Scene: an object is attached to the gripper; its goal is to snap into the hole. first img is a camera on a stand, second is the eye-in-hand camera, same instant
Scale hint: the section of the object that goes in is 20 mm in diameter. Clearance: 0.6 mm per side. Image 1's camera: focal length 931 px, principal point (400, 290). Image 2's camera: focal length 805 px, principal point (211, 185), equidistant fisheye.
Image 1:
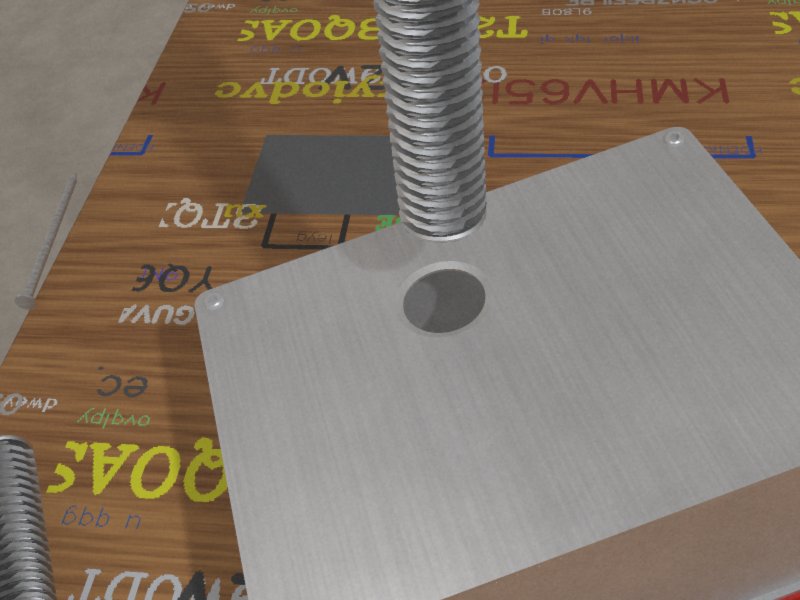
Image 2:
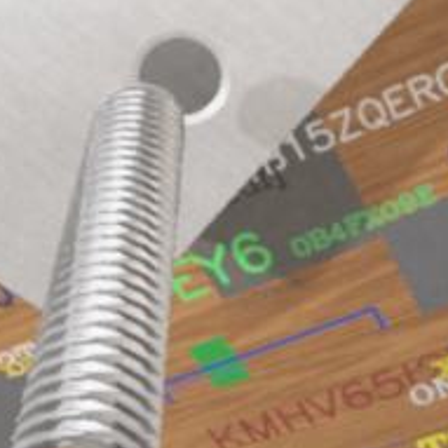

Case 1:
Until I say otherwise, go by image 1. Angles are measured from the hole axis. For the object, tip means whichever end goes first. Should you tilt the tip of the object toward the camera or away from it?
away
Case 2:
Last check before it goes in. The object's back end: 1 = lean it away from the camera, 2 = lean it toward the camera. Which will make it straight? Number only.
2
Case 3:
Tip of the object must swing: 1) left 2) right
2
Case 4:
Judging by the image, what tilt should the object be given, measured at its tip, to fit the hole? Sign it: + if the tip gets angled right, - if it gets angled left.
6.5°
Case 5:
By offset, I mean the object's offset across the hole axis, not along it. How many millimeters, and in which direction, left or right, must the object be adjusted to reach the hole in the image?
4 mm, left
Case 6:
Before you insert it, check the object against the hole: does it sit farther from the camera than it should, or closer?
Closer
